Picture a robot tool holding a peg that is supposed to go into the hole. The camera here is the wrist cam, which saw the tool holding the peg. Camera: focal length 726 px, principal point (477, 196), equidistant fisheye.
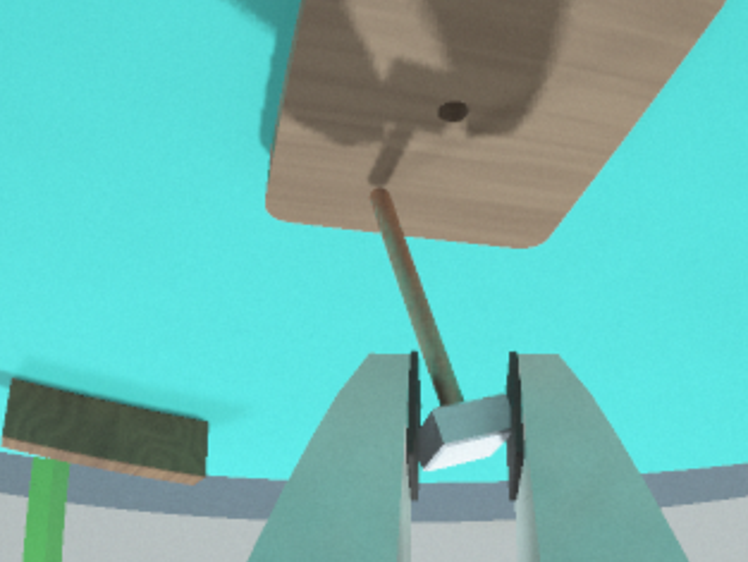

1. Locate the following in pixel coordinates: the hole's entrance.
(453, 112)

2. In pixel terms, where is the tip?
(377, 190)

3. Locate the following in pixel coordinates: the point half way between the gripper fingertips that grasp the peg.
(463, 378)

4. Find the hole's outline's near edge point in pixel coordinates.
(454, 102)

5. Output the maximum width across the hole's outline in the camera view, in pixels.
31

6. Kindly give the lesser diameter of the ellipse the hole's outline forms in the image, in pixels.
21

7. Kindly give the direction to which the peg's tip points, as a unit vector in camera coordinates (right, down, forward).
[-0.34, -0.78, 0.53]

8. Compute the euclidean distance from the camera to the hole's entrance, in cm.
13.2 cm

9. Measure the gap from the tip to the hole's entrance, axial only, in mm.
1.4

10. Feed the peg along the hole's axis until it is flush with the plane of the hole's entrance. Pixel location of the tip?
(377, 184)

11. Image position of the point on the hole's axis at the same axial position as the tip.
(454, 118)

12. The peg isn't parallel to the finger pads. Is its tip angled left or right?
left

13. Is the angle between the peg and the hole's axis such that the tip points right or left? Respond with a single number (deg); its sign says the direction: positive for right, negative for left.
-15

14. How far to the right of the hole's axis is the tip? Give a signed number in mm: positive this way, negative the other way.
-15.2

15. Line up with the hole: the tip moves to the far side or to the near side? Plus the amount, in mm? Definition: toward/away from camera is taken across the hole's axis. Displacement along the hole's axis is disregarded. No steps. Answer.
20.9 mm to the near side

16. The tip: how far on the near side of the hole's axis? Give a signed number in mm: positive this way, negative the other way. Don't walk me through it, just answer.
-20.9

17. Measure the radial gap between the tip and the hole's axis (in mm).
25.8
